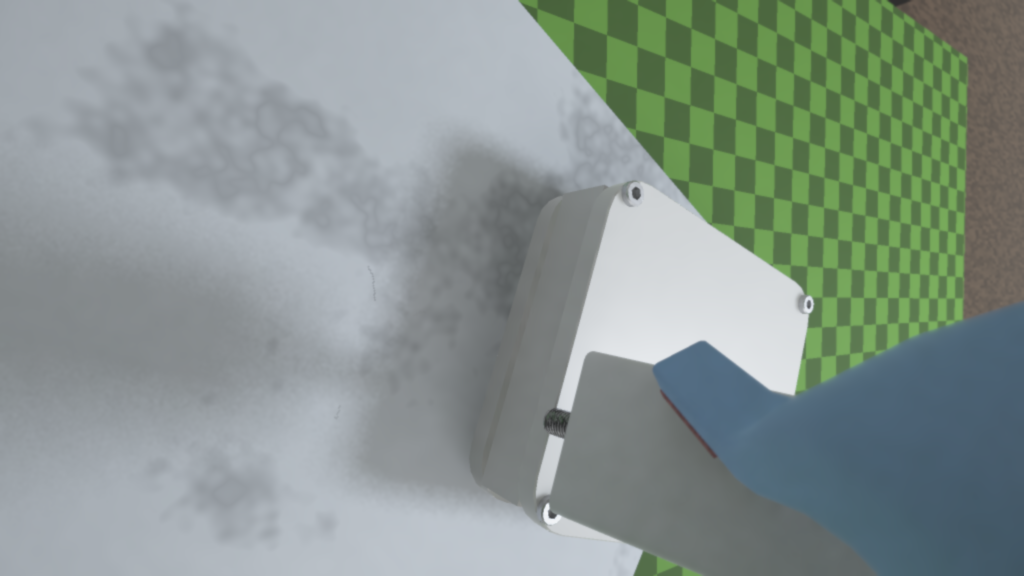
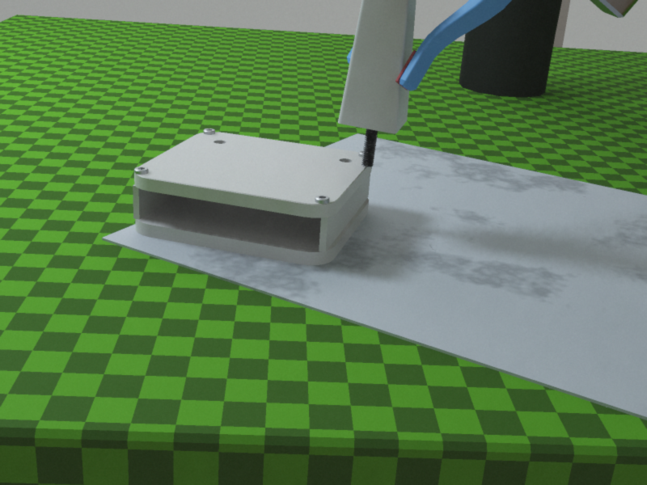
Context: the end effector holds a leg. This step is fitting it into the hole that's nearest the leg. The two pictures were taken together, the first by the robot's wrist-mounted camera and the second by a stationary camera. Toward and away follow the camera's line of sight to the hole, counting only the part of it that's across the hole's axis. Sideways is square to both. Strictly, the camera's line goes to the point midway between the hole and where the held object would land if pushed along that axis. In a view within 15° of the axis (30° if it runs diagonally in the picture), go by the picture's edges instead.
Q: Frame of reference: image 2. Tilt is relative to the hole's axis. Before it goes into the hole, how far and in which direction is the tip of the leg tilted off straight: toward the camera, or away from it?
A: 1.7° away from the camera

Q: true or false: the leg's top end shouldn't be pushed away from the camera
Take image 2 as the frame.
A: false

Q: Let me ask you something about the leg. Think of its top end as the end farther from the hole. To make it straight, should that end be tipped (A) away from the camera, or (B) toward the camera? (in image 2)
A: A

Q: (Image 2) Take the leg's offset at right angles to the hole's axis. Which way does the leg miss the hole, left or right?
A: right

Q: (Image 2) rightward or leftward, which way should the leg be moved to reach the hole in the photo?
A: leftward

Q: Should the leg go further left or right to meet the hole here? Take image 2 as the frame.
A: left

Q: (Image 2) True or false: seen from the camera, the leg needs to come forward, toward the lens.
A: False

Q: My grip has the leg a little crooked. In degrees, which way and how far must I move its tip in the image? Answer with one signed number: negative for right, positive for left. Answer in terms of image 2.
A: -2.6°

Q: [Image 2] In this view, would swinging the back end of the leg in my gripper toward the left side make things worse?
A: No
